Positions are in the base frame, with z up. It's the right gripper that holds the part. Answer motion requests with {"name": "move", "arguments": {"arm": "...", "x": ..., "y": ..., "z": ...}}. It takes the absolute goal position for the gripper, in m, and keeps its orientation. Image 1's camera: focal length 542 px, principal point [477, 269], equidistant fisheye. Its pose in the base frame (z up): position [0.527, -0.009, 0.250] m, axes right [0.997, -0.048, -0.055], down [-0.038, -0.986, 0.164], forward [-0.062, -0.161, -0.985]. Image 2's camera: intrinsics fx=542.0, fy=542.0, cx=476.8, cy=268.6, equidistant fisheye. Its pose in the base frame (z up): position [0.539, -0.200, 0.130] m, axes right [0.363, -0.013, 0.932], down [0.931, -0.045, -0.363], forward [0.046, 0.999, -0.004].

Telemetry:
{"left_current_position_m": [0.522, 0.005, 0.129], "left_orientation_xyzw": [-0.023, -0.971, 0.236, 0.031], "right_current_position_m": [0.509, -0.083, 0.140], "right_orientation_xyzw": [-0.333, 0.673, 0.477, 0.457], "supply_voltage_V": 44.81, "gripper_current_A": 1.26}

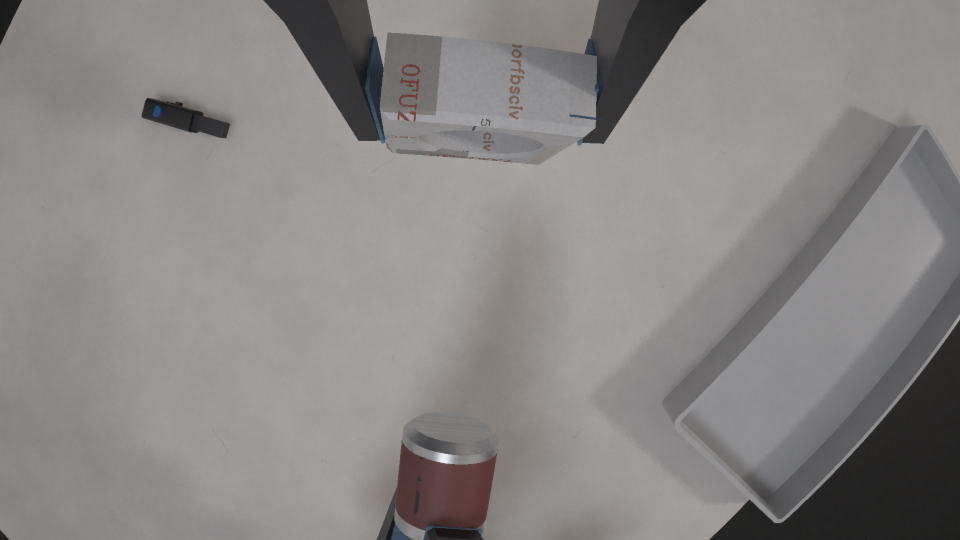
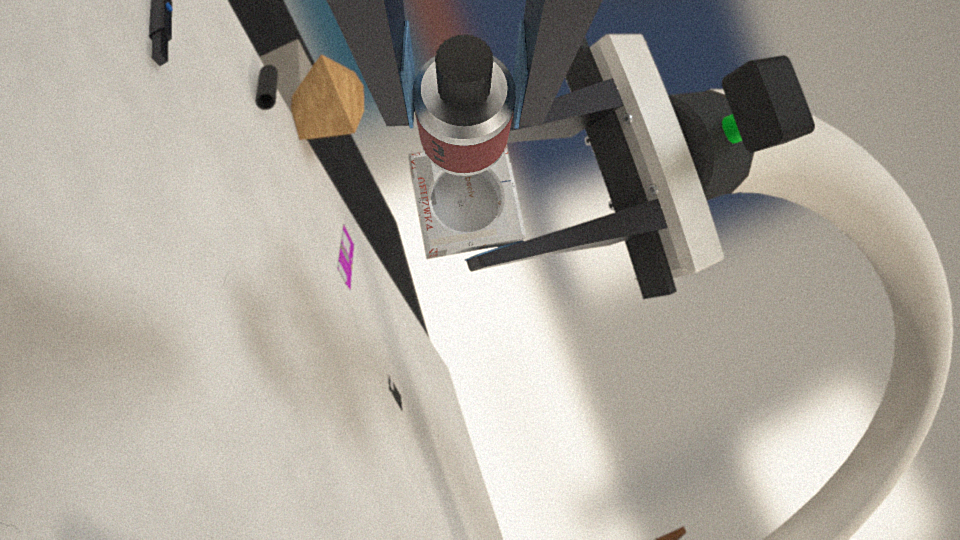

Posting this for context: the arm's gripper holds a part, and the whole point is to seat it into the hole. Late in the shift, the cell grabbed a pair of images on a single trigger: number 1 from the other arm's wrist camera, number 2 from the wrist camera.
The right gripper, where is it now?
[0.509, -0.083, 0.140]
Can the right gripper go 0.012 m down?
{"name": "move", "arguments": {"arm": "right", "x": 0.509, "y": -0.083, "z": 0.128}}
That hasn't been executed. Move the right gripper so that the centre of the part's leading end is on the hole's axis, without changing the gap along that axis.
{"name": "move", "arguments": {"arm": "right", "x": 0.512, "y": -0.083, "z": 0.145}}
